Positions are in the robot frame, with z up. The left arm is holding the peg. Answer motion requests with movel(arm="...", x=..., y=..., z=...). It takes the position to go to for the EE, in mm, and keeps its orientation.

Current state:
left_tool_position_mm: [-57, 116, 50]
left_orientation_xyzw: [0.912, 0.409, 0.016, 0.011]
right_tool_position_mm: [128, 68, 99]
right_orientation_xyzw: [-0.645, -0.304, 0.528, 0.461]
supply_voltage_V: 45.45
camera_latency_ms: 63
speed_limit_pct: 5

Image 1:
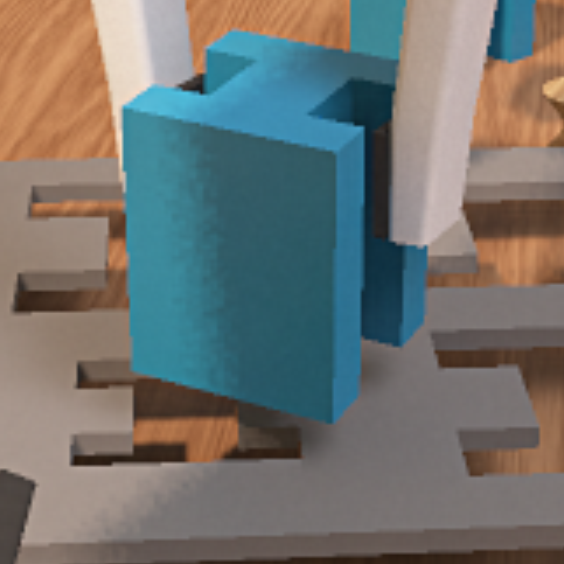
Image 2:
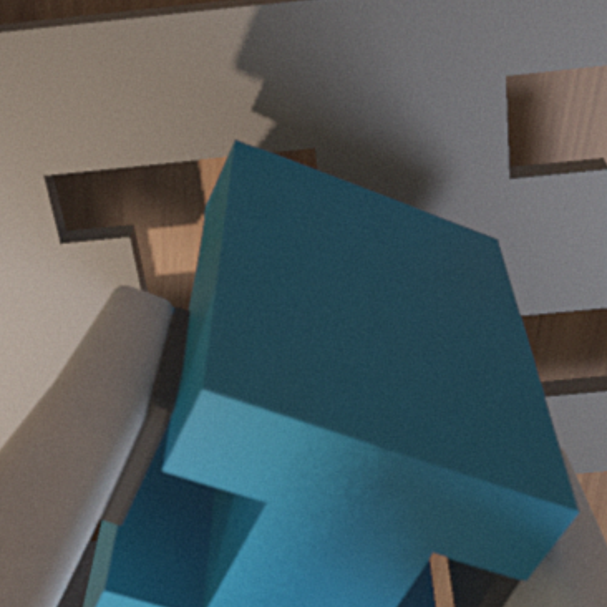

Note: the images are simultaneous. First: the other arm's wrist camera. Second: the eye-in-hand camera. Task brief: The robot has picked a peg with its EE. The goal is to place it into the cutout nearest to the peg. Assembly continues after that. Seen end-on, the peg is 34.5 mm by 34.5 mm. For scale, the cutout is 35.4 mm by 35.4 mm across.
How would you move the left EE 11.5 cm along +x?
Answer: movel(arm="left", x=58, y=116, z=50)
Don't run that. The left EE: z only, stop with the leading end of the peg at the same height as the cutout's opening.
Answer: movel(arm="left", x=-57, y=116, z=40)
